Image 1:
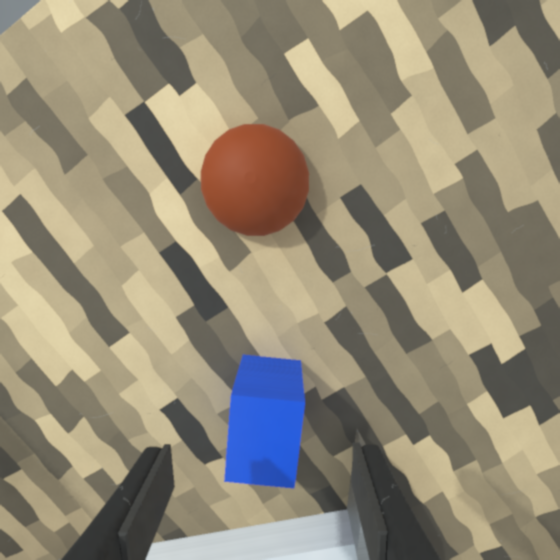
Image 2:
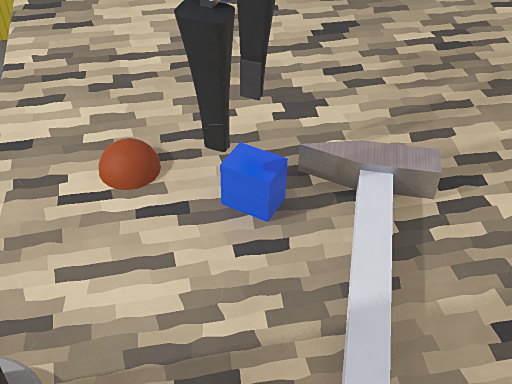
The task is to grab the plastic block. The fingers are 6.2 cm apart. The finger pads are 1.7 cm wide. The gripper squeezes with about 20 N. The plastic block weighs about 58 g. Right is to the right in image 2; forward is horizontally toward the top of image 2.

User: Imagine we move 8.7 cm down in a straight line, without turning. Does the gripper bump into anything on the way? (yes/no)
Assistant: yes
